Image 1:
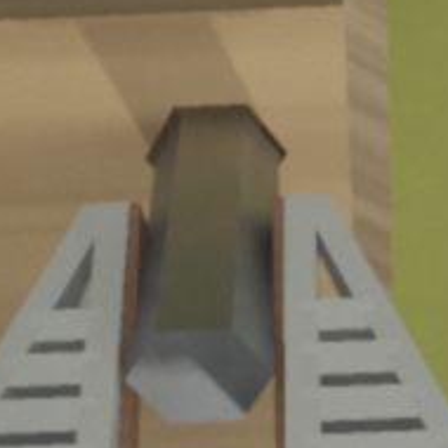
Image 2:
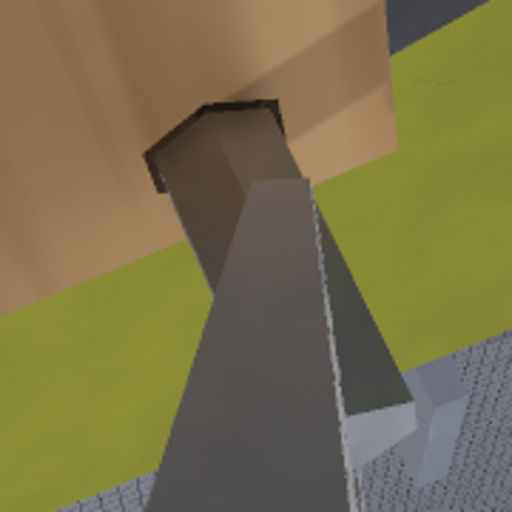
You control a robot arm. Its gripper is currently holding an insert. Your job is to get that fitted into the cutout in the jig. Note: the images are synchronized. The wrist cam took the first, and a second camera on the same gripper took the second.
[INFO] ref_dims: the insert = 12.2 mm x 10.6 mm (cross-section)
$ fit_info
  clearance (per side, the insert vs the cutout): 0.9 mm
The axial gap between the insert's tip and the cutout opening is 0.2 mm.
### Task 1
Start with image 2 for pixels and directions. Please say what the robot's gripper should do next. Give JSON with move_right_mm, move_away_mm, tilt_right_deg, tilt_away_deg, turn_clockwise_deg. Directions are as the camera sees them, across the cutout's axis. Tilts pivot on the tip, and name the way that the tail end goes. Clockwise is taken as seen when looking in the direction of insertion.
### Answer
{"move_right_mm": 0.1, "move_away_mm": -0.2, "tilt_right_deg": 0, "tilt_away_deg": 0, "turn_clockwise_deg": 0}
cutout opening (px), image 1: (216, 155)
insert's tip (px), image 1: (218, 157)
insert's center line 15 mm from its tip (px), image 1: (209, 259)
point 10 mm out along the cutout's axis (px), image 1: (210, 221)
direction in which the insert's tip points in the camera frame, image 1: [-0.02, -0.59, 0.81]
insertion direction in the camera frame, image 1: [-0.02, -0.59, 0.81]
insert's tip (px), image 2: (217, 149)
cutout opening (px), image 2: (216, 147)
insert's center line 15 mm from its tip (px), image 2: (283, 292)
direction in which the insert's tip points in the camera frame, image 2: [-0.43, -0.77, 0.47]
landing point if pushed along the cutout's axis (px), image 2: (216, 148)
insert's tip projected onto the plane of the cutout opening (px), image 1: (218, 156)

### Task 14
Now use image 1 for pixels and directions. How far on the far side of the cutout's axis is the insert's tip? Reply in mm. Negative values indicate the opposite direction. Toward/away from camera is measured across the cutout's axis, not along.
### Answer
0
